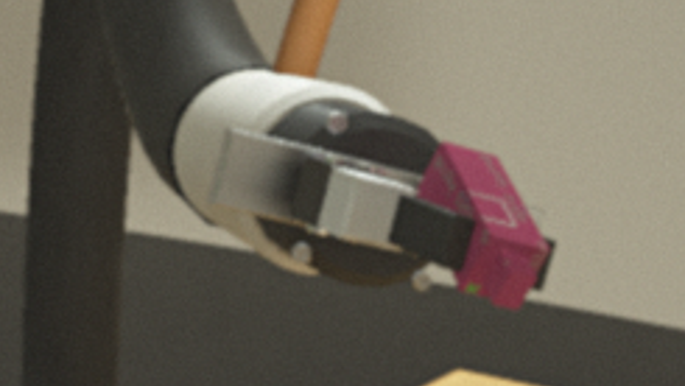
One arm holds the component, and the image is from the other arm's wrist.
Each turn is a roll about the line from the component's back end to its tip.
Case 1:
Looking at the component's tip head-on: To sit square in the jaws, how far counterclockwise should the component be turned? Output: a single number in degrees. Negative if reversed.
0.0
